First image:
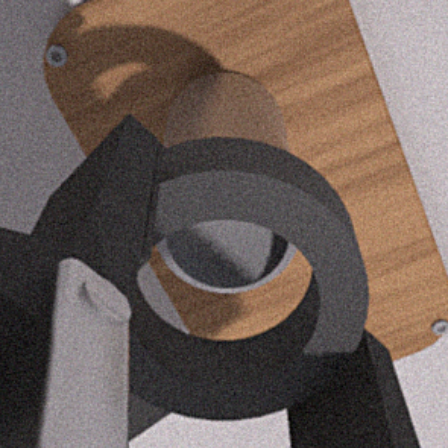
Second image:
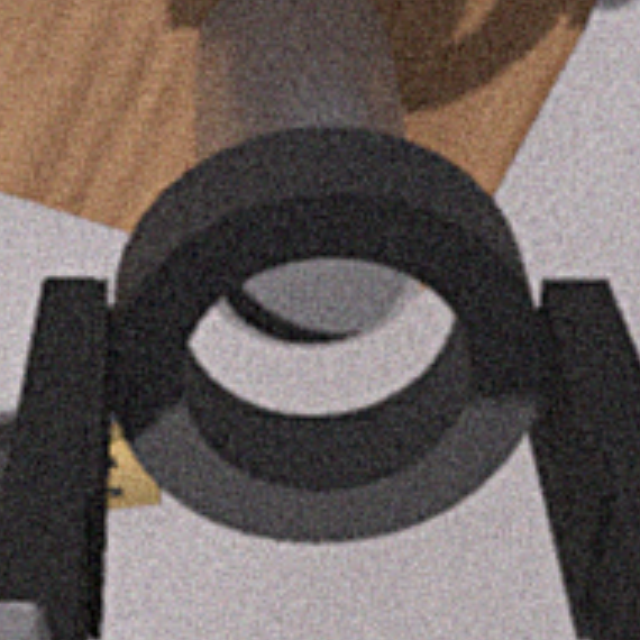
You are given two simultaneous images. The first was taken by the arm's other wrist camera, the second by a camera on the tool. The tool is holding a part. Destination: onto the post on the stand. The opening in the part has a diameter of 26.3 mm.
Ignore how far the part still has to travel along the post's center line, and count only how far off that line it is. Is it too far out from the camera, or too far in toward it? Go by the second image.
Too far in toward the camera, 1.0 mm.
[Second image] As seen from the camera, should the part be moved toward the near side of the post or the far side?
far
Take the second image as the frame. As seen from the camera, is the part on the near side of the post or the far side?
near
